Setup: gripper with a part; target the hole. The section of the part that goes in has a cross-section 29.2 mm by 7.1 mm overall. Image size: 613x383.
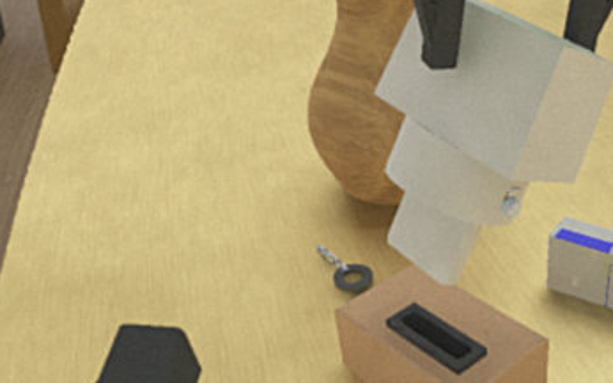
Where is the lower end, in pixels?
(420, 262)
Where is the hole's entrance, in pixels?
(435, 332)
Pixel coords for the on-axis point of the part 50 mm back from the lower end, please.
(480, 119)
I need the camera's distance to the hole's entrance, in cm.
26.8 cm
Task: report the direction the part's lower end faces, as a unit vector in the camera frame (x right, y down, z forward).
[-0.39, 0.89, 0.22]
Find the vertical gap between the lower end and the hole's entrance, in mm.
30.1 mm
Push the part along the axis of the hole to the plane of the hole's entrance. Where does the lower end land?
(425, 332)
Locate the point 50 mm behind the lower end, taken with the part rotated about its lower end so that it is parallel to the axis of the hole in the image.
(411, 120)
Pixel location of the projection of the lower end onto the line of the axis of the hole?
(430, 262)
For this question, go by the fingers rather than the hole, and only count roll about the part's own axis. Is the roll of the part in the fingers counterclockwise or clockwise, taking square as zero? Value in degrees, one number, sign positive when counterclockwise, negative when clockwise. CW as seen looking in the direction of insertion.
21
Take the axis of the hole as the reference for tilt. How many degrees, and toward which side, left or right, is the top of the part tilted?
25 degrees, right
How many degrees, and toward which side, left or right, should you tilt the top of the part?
25 degrees, left
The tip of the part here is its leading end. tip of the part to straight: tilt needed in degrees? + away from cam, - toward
+12°
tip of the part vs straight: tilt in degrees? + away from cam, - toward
-12°
